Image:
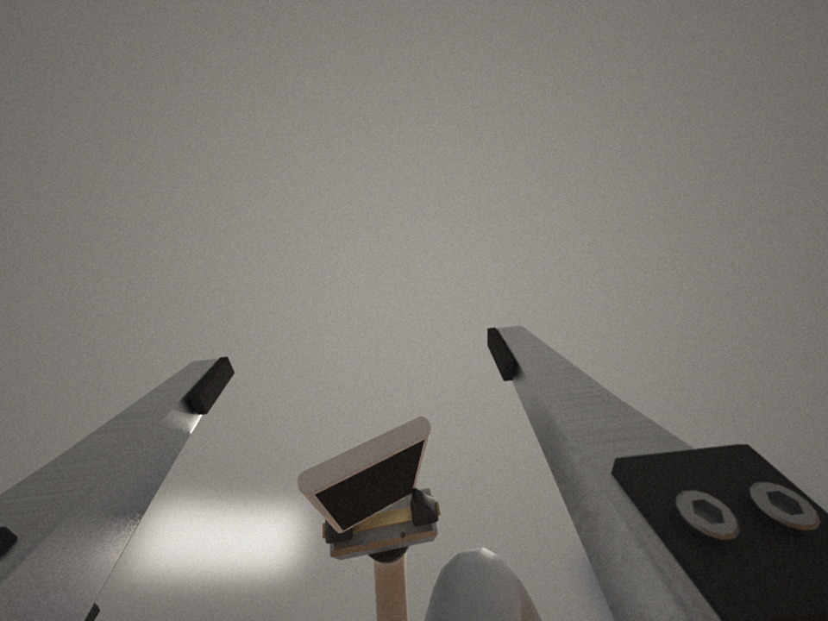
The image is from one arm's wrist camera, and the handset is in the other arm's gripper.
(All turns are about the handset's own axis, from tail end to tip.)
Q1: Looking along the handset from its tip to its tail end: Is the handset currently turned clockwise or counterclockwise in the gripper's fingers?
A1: counterclockwise
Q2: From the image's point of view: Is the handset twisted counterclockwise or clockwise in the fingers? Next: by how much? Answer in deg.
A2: counterclockwise, 17°
